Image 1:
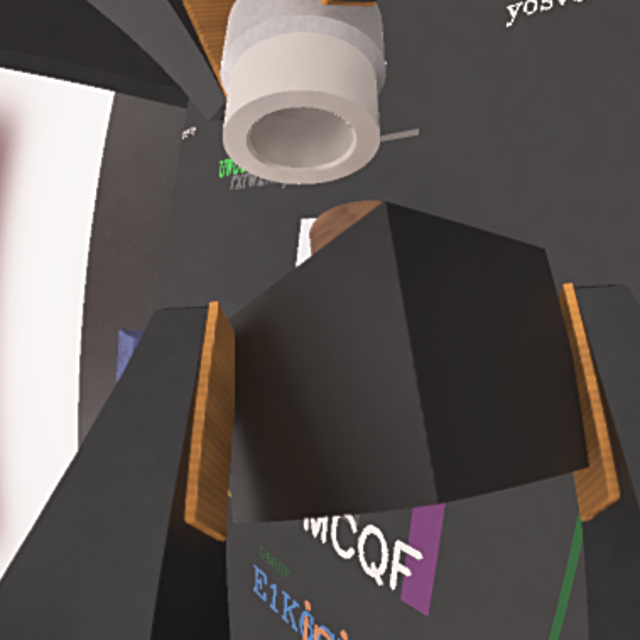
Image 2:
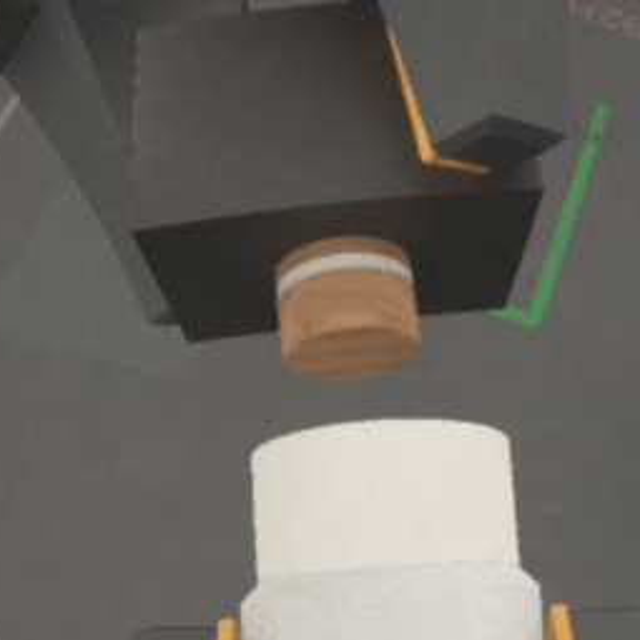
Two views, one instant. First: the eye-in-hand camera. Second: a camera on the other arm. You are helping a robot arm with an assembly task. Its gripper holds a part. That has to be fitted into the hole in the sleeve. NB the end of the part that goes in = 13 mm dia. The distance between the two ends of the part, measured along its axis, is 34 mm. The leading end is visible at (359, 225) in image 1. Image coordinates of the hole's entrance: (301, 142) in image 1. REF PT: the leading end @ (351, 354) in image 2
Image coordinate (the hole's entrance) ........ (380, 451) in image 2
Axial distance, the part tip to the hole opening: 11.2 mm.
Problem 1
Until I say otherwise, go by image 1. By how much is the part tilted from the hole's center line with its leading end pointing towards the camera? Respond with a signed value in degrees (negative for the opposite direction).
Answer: 0
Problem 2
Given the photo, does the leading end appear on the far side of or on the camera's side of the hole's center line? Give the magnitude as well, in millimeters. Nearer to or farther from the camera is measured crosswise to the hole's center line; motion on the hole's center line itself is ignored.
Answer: far side, 2.8 mm
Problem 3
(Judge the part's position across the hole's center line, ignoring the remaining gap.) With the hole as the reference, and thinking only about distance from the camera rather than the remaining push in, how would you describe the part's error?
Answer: Further from the camera than the target
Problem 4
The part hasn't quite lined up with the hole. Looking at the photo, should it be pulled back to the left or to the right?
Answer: It should be pulled back to the left.
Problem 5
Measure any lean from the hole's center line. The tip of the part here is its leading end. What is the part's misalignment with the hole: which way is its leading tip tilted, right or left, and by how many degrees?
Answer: Left, 5 degrees
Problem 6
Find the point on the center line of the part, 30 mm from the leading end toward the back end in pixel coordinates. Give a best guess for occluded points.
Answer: (396, 465)
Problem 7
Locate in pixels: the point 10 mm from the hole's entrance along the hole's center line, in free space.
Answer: (300, 207)
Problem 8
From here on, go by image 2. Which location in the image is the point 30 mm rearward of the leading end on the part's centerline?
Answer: (325, 109)
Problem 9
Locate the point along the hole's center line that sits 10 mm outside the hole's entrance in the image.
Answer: (373, 337)
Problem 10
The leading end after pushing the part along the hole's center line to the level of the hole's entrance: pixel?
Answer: (358, 470)
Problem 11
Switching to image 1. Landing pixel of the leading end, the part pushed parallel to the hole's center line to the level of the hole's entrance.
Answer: (355, 153)
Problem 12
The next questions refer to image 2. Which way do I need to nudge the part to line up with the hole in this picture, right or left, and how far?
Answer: Right, 2.0 mm
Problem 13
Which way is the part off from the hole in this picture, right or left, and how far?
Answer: Left, 2.0 mm
